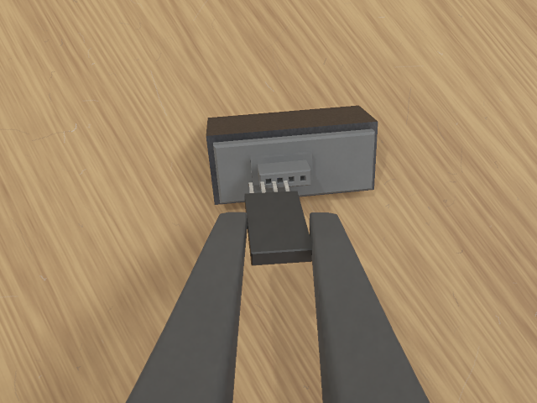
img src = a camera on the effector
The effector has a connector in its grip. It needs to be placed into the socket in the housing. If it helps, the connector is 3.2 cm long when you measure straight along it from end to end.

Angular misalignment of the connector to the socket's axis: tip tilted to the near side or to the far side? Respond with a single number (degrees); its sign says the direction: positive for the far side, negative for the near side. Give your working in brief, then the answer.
If it were straight, the connector would be seen about 24° from end-on
It's seen about 35° from end-on
Its tail end leans 35 - 24 = 11° to the far side, so its tip points to the near side
Answer: -11

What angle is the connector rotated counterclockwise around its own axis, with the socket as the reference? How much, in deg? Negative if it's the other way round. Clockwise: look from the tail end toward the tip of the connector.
-3

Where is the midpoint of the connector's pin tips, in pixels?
[268, 183]

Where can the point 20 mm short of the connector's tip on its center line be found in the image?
[276, 225]

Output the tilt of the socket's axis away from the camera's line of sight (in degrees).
25

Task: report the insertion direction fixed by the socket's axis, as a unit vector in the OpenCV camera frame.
[-0.10, -0.44, 0.89]

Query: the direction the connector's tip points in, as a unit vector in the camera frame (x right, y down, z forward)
[-0.11, -0.60, 0.80]

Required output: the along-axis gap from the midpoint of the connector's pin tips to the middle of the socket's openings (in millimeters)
1.4

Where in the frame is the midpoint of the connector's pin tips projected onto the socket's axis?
[286, 181]

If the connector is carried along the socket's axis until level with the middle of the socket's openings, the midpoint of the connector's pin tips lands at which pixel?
[267, 181]
